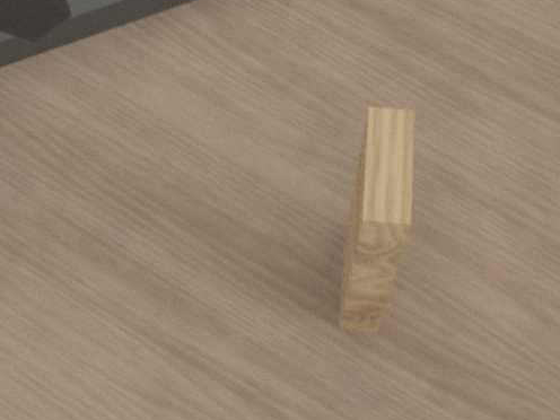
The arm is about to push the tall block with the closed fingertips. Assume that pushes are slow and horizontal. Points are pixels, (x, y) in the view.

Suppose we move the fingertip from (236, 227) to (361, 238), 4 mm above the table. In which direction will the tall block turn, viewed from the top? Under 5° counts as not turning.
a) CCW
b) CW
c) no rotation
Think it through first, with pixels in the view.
In the view, it goes mostly right.
The center of mass is at (373, 229). Projected to the push's height, it's at (362, 277).
The push's line passes above the center of mass.
Pushing right, above the center of mass, turns it clockwise.
Answer: b
